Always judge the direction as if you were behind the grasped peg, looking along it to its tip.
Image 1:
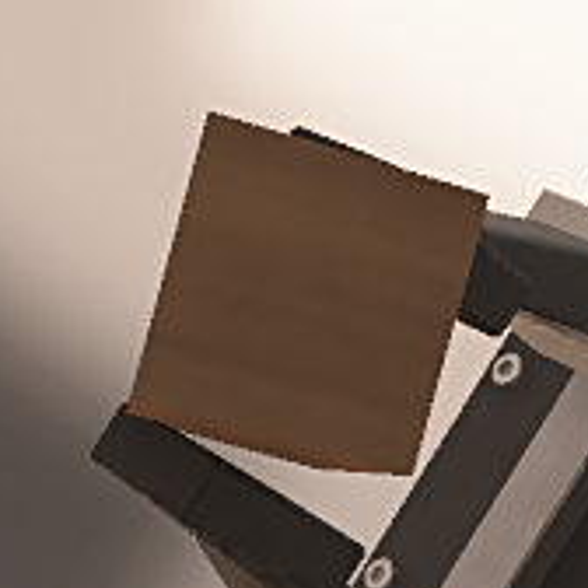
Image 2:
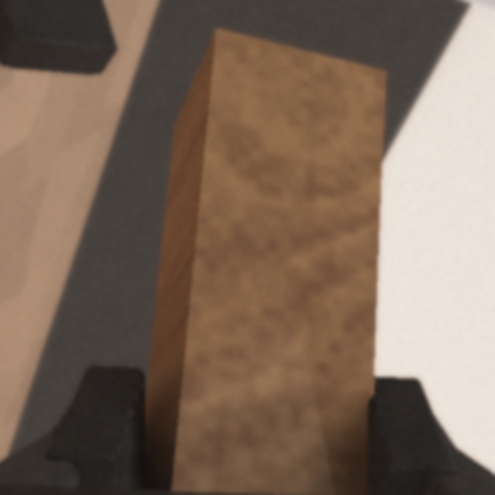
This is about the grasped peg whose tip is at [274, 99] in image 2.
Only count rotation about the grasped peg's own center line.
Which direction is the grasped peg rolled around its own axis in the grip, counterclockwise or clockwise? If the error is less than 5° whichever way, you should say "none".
clockwise
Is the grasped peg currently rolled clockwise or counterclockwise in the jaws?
clockwise
